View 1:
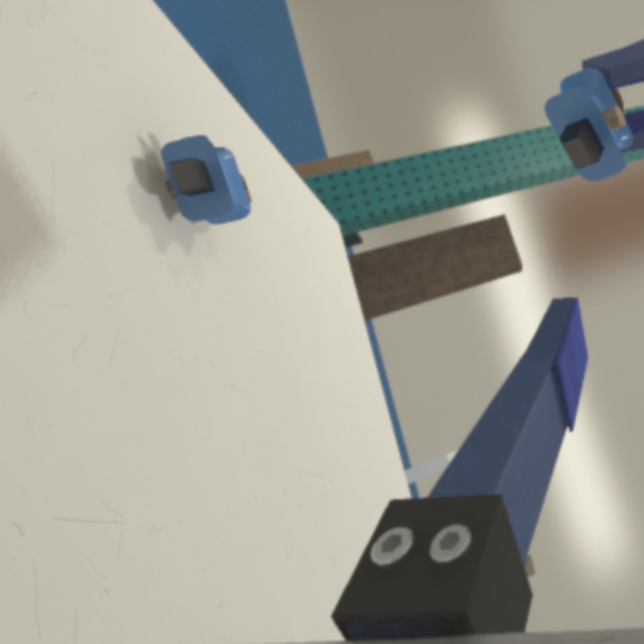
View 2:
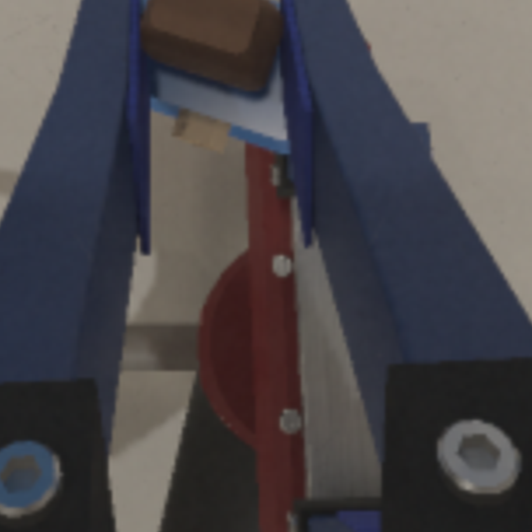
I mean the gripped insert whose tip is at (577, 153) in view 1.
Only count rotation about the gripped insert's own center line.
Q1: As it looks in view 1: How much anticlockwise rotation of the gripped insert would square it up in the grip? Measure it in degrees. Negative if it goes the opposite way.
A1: -21
